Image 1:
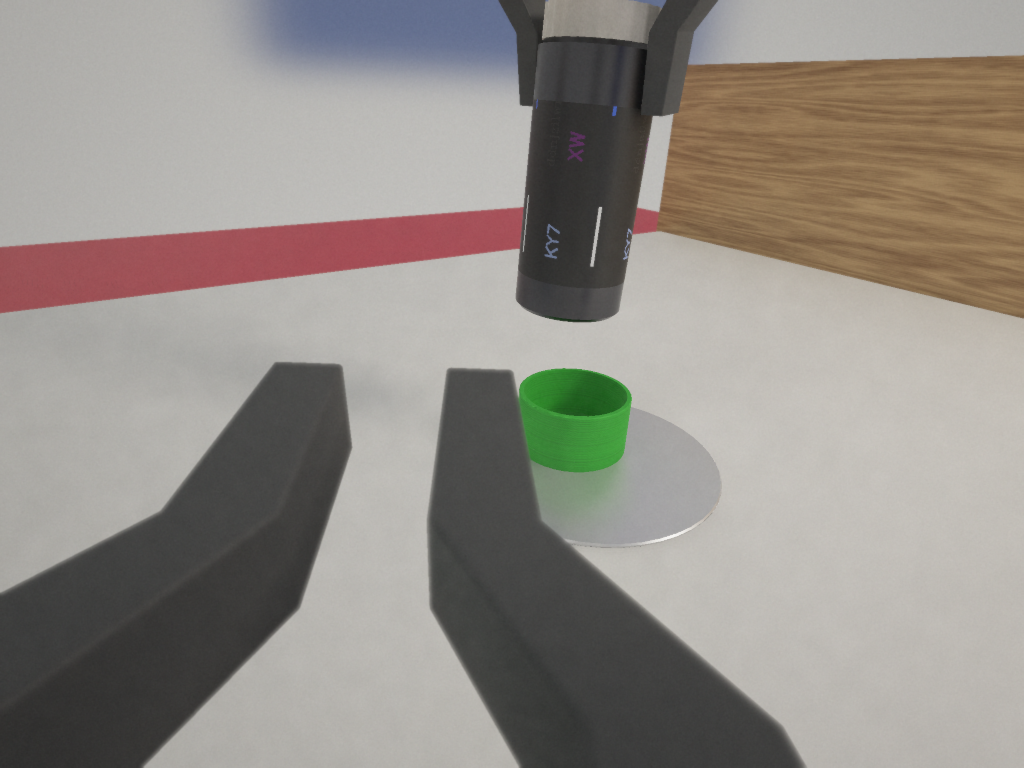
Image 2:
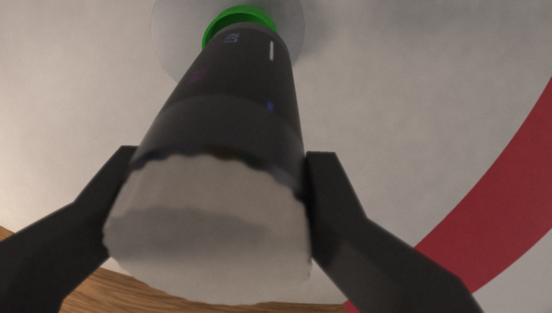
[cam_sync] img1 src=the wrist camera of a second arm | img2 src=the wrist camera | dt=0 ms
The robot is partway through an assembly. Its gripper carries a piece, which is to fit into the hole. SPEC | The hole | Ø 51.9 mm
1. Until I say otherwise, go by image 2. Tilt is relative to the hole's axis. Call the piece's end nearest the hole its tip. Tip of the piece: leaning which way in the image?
Right
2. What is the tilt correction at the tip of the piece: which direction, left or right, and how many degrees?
Left, 2°
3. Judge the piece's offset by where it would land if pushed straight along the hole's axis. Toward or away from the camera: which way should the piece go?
Away from the camera
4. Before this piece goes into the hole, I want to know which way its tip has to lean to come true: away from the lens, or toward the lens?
Away from the lens
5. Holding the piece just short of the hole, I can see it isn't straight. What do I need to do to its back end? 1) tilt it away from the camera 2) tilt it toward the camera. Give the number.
2
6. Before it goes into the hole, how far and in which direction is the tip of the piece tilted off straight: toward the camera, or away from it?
2° toward the camera
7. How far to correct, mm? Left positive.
6.2 mm
